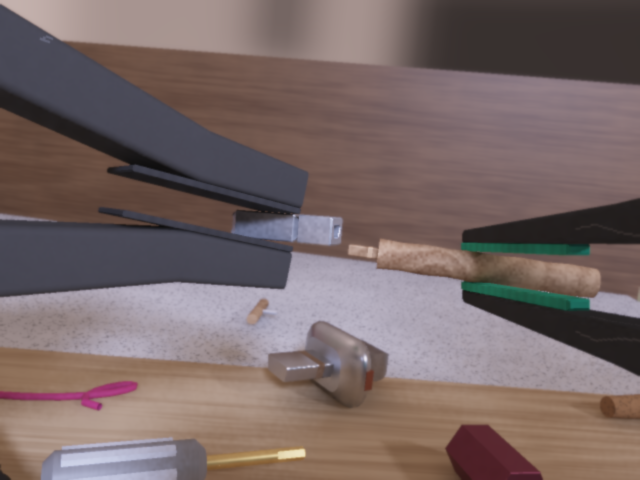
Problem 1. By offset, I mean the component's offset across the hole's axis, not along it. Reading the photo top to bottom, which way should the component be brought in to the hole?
Toward the top
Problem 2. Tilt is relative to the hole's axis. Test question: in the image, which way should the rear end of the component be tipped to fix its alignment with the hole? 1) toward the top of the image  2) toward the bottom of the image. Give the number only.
1
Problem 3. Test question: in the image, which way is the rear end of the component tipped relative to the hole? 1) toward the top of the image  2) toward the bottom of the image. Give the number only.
2
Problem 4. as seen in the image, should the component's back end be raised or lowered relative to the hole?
it should be raised.
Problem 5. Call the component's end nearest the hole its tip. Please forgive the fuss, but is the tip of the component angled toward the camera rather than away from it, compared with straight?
Yes
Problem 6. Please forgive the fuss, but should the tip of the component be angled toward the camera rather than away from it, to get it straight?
No
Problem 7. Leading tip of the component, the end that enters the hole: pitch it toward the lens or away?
Away
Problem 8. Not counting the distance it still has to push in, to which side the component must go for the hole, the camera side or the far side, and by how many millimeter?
To the camera side, 4.5 mm.
